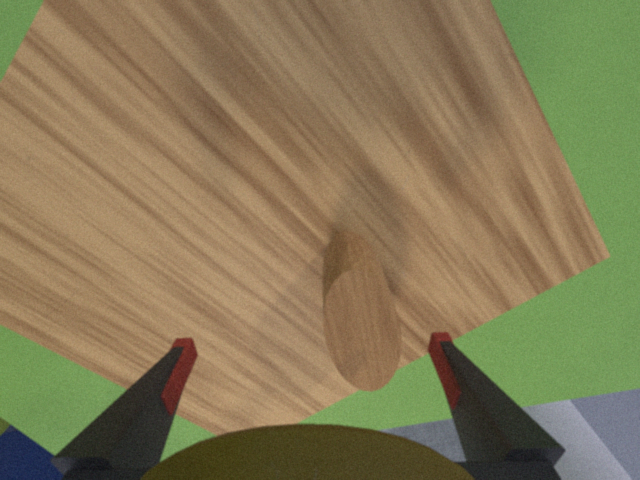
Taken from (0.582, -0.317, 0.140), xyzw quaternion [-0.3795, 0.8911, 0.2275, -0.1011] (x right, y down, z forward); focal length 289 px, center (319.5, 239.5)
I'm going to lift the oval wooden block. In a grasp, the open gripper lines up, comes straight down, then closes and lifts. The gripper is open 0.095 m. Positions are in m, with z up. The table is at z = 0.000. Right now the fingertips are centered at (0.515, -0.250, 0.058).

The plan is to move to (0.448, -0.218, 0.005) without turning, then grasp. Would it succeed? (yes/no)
no

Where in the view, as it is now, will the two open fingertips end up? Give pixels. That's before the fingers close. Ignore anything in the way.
(280, 355) and (418, 352)

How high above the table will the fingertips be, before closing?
0.005 m
